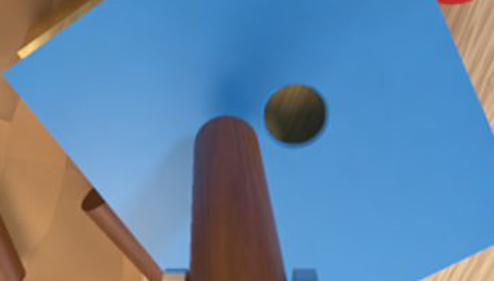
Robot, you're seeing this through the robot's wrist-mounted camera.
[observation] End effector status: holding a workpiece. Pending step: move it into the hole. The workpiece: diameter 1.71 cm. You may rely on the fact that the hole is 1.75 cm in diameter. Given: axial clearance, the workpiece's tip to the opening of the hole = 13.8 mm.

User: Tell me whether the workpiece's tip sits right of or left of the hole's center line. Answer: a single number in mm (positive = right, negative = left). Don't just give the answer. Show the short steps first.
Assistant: Tip at [226, 147], hole at [295, 116]
Gap along the axis ≈ 13.8 mm
Pushed straight in, it lands at [227, 129]
Its miss has a component of 68.7 px left
Scale that way ≈ 3.6 px/mm
Offset = 68.7 / 3.6 = 19.1 mm
So: -19.1
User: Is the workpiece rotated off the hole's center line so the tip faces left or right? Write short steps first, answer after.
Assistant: Tip at [226, 147]
50 mm back along its center line: [234, 242]
If it were straight, that would be at [222, 241]
The difference has a component of 11.8 px right
At about 5.17 px/mm, that's 11.8 / 5.17 = 2.3 mm
Its rear end leans asin(2.3 / 50) = 3° that way, so its tip points left
So: Left
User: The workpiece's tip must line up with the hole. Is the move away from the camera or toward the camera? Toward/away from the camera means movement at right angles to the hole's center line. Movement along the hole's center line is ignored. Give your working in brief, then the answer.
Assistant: Tip at [226, 147], hole at [295, 116]
Gap along the axis ≈ 13.8 mm
Pushed straight in, it lands at [227, 129]
Its miss has a component of 5.5 px away from the camera
Scale that way ≈ 3.48 px/mm
Offset = 5.5 / 3.48 = 1.6 mm
So: Toward
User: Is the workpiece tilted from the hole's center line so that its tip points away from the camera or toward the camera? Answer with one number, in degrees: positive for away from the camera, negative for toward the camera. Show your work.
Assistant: If it were straight, the workpiece would be seen about 21° from end-on
It's seen about 21° from end-on
Its rear end leans 21 - 21 = 0°
So: 0
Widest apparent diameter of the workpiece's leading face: 65 px
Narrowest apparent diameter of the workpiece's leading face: 61 px
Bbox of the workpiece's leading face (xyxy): [193, 115, 258, 177]
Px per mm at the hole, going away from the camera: 3.5
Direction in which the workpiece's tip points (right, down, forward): [-0.06, -0.52, 0.85]
